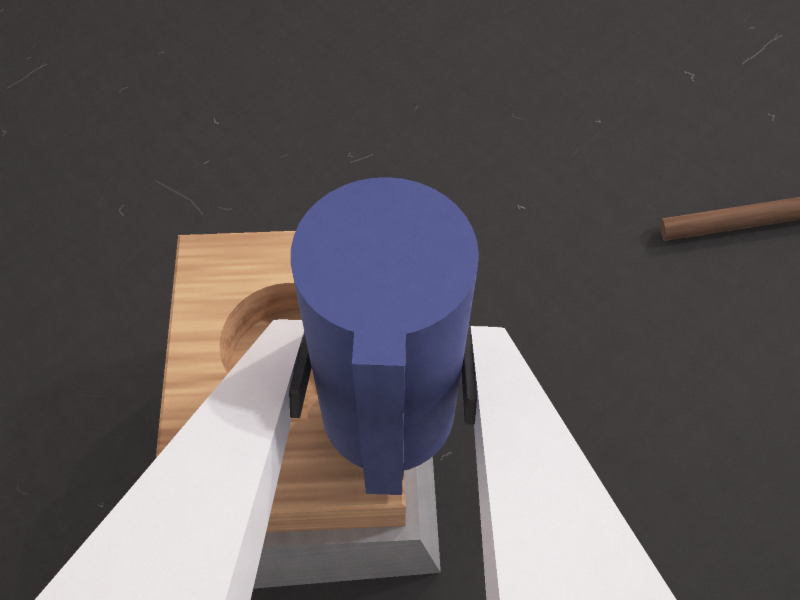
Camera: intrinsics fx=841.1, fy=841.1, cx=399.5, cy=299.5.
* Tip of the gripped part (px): (388, 408)
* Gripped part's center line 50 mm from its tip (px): (385, 280)
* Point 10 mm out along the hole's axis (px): (281, 318)
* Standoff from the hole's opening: 3.3 mm
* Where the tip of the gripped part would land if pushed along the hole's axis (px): (388, 414)
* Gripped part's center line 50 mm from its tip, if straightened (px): (385, 280)

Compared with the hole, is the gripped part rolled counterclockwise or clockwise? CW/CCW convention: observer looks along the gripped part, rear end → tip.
Clockwise

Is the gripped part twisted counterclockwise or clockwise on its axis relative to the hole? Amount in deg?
Clockwise, 4.9°

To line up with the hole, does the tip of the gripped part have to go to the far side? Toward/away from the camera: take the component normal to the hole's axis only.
Yes

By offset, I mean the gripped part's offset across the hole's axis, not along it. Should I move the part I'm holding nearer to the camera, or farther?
I should move it farther.

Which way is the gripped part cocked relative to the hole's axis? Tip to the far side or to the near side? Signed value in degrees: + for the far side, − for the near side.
0.1

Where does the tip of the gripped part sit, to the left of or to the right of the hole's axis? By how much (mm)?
Right, 18.7 mm

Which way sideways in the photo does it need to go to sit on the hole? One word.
left

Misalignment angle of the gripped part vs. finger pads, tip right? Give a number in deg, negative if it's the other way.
0.0
